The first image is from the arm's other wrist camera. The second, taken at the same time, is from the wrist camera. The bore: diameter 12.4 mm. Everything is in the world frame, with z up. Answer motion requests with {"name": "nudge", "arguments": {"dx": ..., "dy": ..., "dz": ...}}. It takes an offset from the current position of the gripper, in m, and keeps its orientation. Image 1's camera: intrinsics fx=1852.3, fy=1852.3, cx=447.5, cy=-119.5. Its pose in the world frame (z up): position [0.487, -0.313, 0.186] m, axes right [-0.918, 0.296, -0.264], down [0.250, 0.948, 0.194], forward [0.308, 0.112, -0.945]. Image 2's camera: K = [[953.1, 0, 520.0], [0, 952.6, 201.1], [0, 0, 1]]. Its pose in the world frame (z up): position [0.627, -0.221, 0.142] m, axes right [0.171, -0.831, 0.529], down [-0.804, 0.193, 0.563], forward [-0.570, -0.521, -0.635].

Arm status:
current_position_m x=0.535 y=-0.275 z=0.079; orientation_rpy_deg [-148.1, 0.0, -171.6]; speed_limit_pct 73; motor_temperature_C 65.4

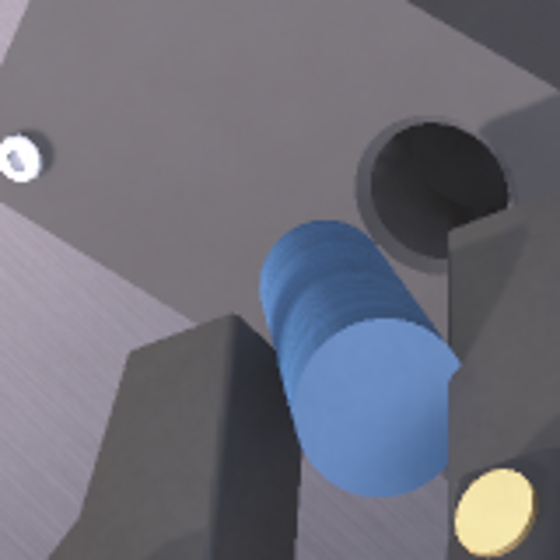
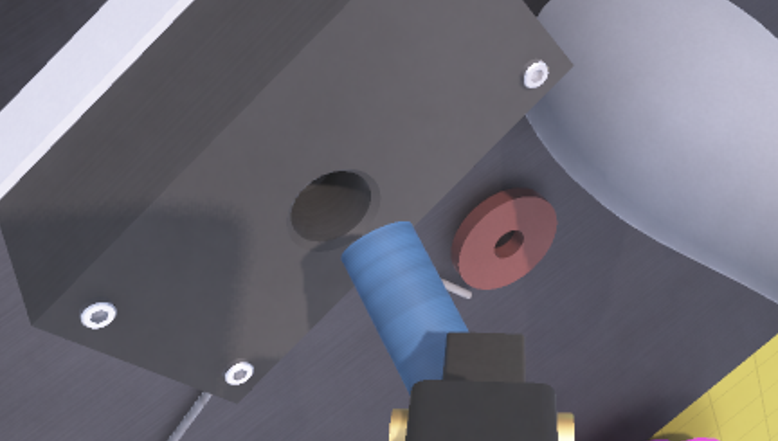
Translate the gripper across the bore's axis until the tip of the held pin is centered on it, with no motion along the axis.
{"name": "nudge", "arguments": {"dx": -0.006, "dy": -0.001, "dz": 0.000}}

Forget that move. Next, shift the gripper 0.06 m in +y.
{"name": "nudge", "arguments": {"dx": 0.000, "dy": 0.060, "dz": 0.000}}
